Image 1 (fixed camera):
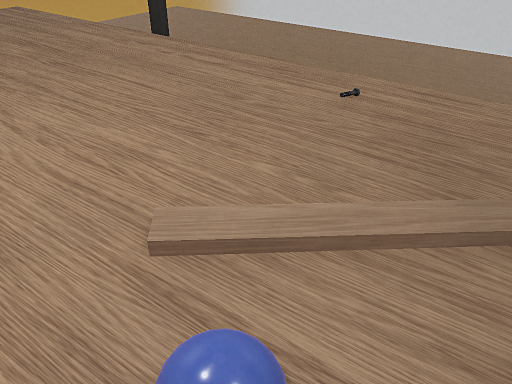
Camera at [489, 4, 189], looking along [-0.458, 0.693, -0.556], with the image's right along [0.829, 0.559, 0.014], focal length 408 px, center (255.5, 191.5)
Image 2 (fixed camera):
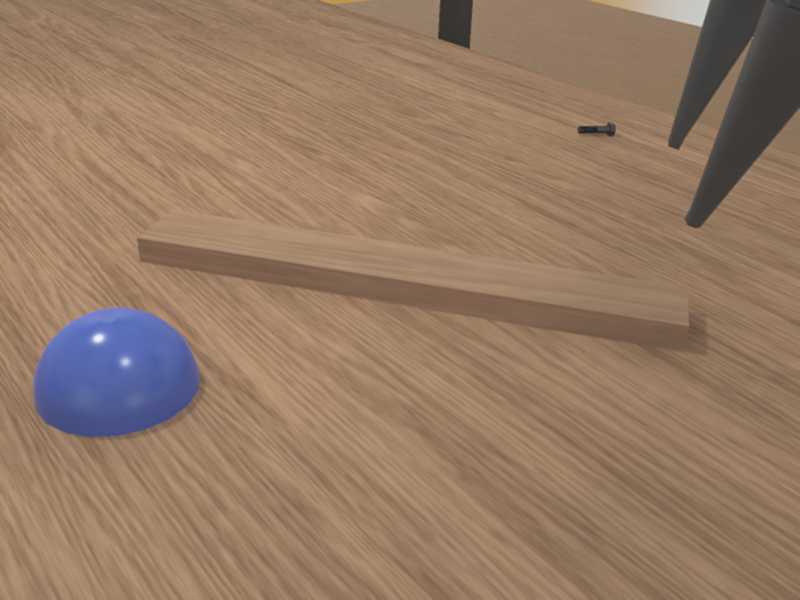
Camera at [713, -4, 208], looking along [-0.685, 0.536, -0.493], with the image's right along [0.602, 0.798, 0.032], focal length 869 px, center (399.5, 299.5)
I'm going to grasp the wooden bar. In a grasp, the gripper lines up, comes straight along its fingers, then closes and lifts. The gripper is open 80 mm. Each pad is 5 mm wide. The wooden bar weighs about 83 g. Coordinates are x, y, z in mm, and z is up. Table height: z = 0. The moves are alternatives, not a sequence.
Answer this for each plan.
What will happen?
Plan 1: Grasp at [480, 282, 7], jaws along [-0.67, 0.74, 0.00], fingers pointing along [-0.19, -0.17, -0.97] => It's held firmly, and lifts cleanly.
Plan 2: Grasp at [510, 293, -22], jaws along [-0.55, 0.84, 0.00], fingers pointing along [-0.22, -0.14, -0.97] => A finger hits the table on the way in.
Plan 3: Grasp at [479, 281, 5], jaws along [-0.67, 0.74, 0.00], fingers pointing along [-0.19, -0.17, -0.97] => It's held firmly, and lifts cleanly.
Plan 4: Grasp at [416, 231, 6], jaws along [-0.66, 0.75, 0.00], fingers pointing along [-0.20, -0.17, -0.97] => It's held firmly, and lifts cleanly.
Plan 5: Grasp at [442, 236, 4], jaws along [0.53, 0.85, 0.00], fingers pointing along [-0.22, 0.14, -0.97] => A finger hits the wooden bar on the way in.
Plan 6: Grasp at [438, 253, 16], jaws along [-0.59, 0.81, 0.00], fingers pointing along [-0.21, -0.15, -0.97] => The fingers miss it, and close on air.
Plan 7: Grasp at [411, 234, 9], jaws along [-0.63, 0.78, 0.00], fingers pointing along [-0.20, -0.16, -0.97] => It's held firmly, and lifts cleanly.
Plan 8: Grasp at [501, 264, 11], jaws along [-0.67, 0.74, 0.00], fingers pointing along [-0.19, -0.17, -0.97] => A finger hits the wooden bar on the way in.
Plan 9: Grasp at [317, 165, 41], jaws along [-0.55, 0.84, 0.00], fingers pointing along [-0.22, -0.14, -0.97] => The fingers miss it, and close on air.
